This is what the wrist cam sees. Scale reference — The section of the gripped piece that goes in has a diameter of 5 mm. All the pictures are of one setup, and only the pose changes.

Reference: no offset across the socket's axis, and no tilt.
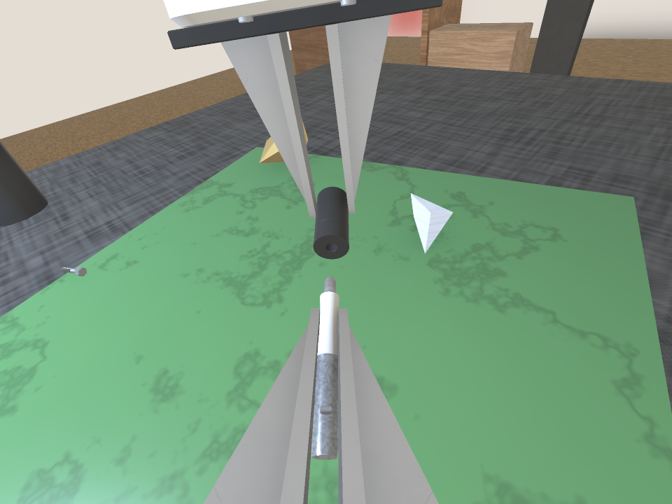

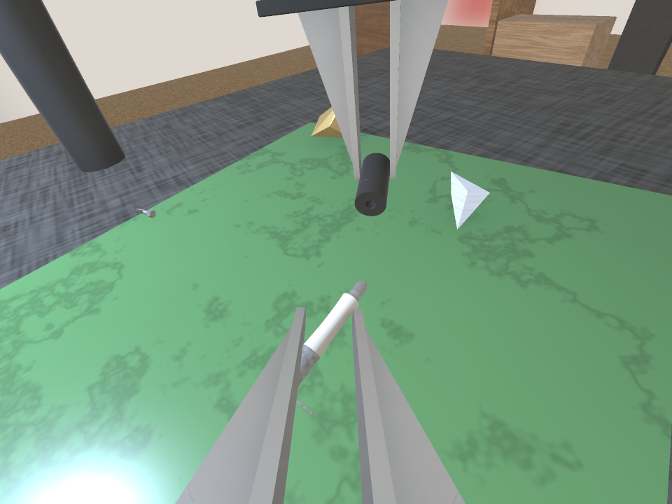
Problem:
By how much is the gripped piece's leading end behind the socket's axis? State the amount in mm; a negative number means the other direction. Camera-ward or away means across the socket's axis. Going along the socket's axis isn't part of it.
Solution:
-2.4
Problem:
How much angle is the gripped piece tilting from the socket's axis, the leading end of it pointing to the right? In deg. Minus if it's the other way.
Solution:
26
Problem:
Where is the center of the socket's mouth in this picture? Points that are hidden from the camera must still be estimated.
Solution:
x=370, y=204
